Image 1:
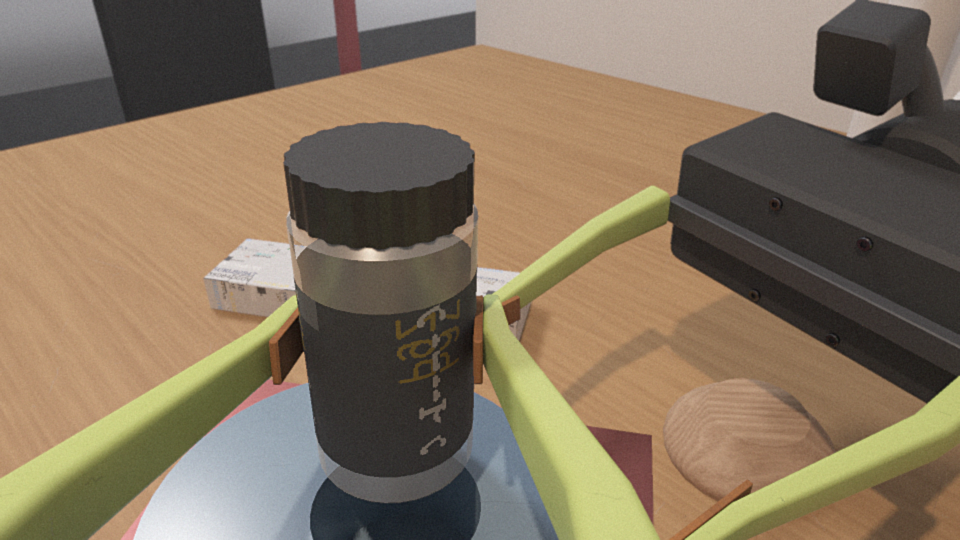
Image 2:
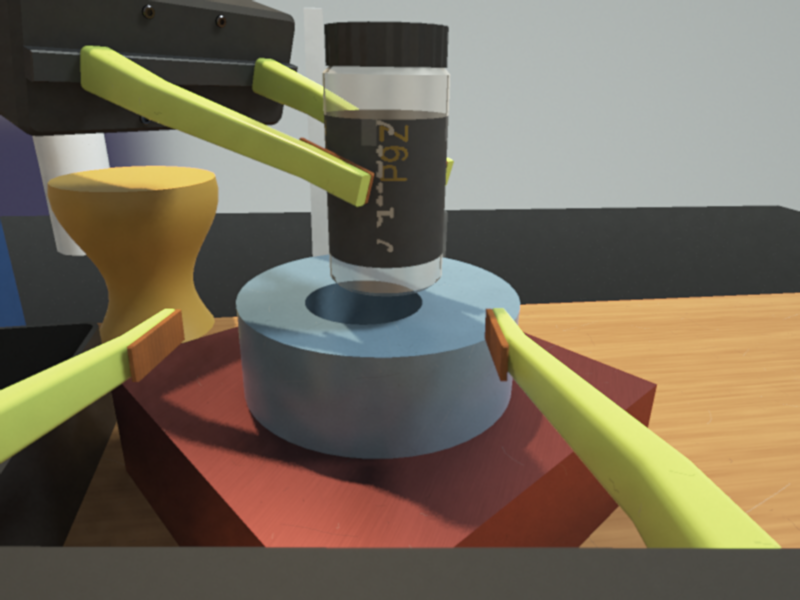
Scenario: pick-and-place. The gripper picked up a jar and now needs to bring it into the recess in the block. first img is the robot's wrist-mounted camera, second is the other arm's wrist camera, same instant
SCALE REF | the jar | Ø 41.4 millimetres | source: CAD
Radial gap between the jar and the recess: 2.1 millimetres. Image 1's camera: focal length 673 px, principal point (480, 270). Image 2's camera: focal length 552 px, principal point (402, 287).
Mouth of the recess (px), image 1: (396, 506)
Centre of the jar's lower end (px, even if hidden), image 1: (396, 446)
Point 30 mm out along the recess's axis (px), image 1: (388, 424)
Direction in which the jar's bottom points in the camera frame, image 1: [-0.02, 0.86, 0.52]
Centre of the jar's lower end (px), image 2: (385, 276)
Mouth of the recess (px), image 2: (364, 300)
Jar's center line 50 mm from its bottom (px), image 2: (386, 138)
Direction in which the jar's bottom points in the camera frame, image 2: [-0.01, 0.93, 0.37]
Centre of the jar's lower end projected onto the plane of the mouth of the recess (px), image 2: (385, 306)
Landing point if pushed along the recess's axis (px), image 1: (399, 476)
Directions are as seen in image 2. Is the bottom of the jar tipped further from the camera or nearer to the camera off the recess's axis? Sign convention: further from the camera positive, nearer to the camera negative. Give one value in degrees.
+1
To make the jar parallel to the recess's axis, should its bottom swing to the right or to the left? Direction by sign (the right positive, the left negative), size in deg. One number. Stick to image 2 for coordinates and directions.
-1
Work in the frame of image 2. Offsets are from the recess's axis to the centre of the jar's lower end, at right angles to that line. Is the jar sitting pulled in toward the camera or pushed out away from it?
Pulled in toward the camera, 6.0 mm.
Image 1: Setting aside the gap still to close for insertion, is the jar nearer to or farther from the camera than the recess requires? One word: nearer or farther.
farther
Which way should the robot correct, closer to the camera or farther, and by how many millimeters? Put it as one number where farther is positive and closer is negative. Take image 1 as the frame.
-10.1 mm
